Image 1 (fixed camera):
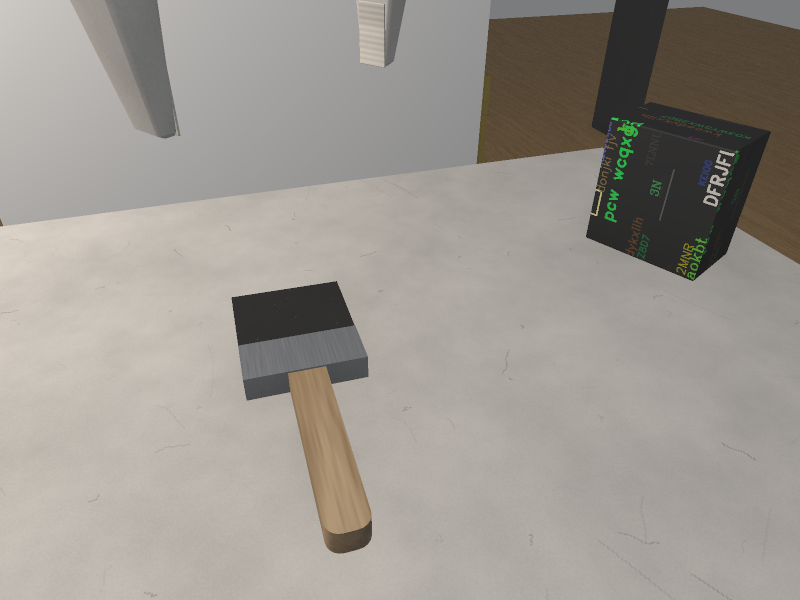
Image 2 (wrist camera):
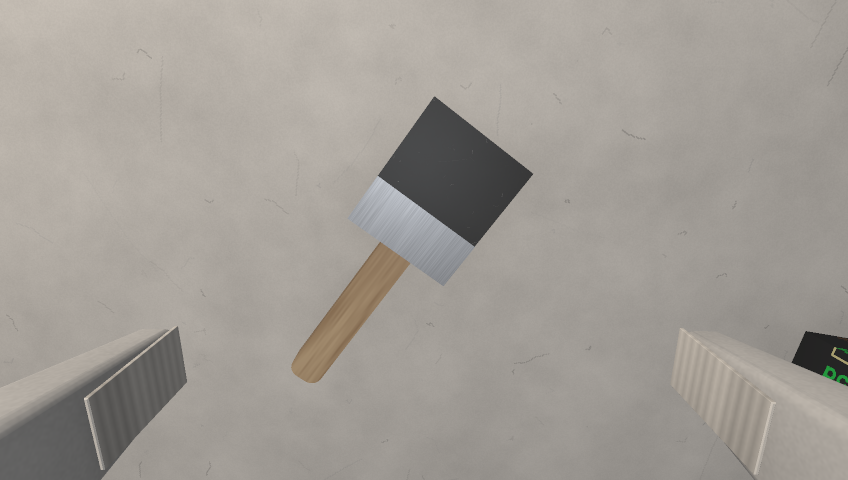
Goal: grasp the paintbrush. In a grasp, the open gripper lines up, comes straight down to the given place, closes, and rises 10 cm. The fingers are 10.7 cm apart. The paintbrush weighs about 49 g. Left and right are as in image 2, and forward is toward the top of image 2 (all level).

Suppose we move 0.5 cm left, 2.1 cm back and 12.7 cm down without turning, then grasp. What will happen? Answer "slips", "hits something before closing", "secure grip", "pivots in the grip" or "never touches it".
secure grip

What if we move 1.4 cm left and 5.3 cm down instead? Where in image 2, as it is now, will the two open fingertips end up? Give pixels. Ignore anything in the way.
(227, 273) and (545, 274)

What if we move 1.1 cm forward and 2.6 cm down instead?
(230, 266) and (626, 267)

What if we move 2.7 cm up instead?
(89, 441) and (769, 446)
